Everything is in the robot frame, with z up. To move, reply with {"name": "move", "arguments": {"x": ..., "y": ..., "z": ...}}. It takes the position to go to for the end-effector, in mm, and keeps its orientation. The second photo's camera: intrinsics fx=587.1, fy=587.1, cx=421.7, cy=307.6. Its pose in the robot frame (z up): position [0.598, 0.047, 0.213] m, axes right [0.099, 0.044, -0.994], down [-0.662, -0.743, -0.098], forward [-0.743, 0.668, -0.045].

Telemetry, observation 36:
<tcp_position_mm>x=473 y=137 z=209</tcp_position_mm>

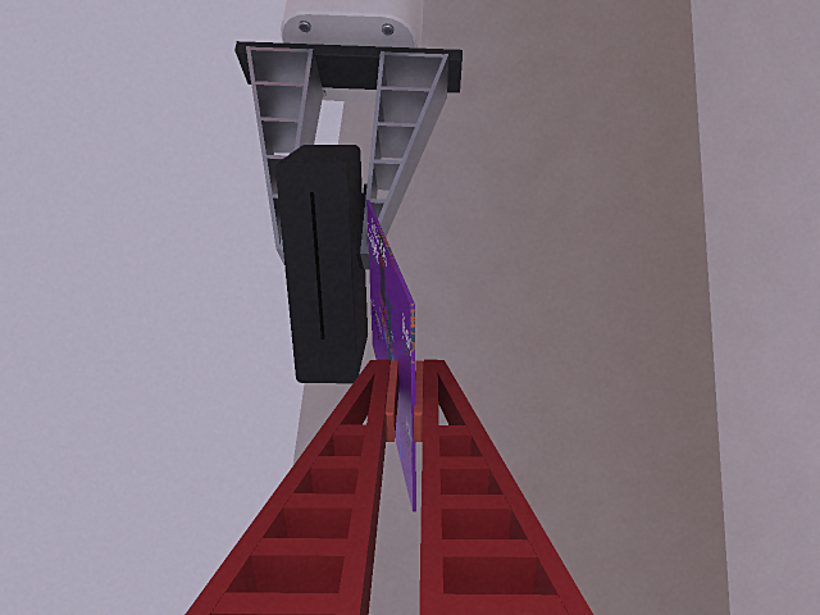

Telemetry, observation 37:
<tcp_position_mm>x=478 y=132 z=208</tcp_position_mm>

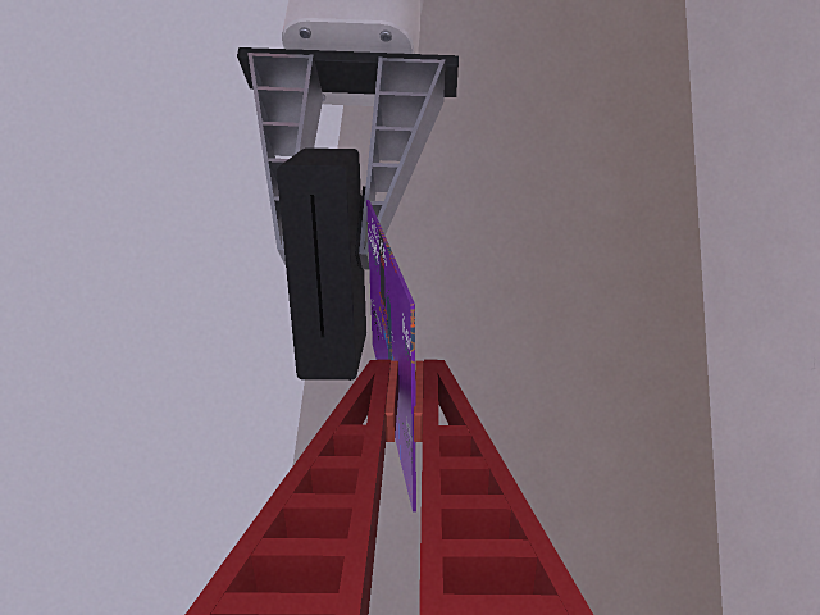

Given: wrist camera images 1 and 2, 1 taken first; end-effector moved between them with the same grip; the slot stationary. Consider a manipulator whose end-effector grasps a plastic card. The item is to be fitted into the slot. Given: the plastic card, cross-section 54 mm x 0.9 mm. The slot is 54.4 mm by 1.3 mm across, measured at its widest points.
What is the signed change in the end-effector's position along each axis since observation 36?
x=5 y=-5 z=-1

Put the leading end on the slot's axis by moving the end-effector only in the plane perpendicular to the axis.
{"name": "move", "arguments": {"x": 476, "y": 131, "z": 228}}
